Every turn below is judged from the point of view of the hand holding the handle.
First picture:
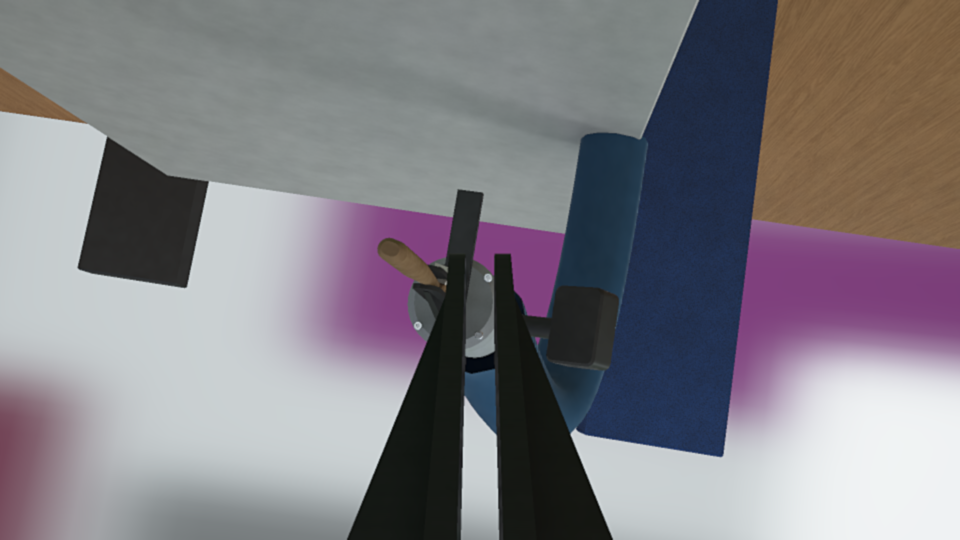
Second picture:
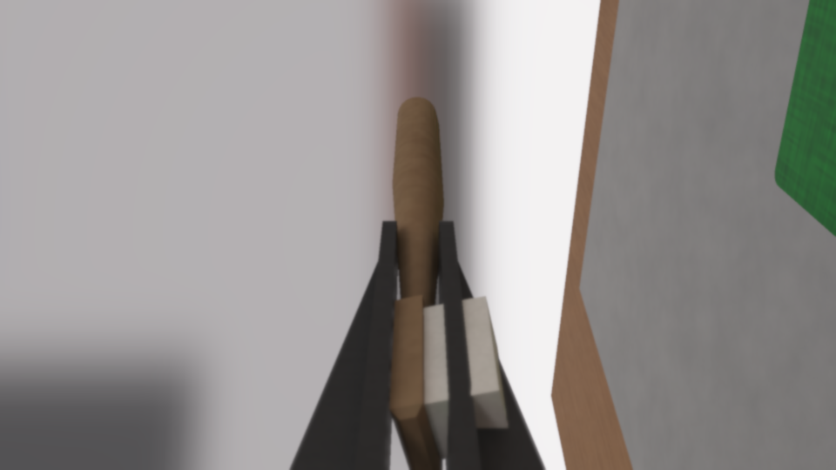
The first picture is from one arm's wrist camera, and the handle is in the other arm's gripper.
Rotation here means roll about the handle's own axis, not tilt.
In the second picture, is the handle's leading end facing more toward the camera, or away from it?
away

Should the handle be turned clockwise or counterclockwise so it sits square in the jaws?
clockwise
